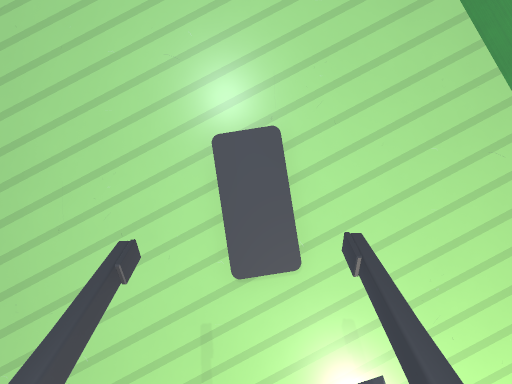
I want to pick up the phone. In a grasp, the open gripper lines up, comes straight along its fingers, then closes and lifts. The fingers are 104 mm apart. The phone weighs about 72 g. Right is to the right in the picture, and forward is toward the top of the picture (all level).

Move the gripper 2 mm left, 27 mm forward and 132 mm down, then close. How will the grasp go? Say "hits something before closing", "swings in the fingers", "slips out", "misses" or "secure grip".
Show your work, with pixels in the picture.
Open fingertips: (195, 198) and (298, 194)
Their height above the table: 7 mm
Way in: clear.
The fingers overlap it by 5 mm from their tips.
Width at the pads: 71 mm
Once gripped, the pads press on it about 10° from head-on.
Weight: about 72 g
Center of mass: (256, 201)
The pads can hold that.
Answer: secure grip

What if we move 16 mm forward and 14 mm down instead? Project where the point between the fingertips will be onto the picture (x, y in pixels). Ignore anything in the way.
(242, 211)

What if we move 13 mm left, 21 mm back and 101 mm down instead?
(233, 249)

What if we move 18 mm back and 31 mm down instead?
(243, 265)

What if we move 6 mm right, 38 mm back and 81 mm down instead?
(254, 275)

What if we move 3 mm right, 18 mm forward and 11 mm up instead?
(244, 210)

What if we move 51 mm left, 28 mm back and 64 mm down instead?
(177, 267)

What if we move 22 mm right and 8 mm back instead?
(283, 261)

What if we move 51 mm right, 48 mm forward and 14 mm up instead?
(348, 144)
